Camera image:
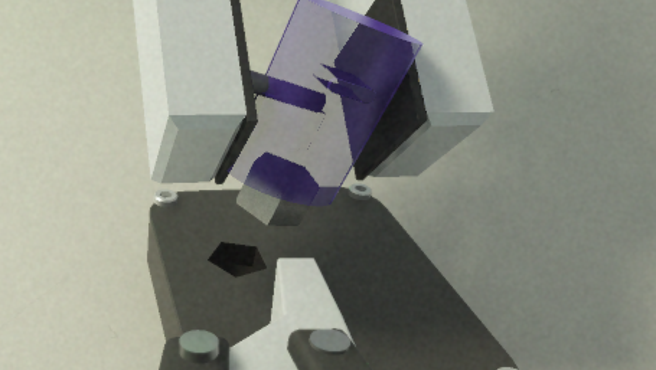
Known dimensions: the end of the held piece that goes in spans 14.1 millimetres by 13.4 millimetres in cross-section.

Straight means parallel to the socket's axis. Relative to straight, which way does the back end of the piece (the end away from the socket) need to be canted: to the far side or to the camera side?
Camera side
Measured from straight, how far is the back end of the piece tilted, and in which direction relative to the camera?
7°, away from the camera
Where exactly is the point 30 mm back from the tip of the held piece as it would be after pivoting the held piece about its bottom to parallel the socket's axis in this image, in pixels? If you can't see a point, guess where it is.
(296, 62)
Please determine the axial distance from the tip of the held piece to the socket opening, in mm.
21.6 mm
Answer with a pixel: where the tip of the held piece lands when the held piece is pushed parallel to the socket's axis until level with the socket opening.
(250, 290)
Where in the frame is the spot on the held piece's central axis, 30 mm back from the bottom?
(338, 67)
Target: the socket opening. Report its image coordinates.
(237, 258)
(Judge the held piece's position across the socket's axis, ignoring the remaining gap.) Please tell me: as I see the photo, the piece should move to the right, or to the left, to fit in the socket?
To the left
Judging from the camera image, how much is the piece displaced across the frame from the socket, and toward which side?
4.3 mm toward the right
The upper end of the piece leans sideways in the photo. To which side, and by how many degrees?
Right, 14°
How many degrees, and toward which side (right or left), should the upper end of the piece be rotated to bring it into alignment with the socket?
14° to the left
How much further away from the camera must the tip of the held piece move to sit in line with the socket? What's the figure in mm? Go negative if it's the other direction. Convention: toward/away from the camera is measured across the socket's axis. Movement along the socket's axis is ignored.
+11.4
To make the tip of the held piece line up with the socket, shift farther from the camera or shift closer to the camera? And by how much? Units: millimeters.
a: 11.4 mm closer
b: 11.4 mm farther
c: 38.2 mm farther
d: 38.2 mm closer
b
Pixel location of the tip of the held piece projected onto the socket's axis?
(251, 180)
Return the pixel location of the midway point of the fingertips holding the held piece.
(313, 155)
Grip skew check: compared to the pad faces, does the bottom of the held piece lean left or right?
Left
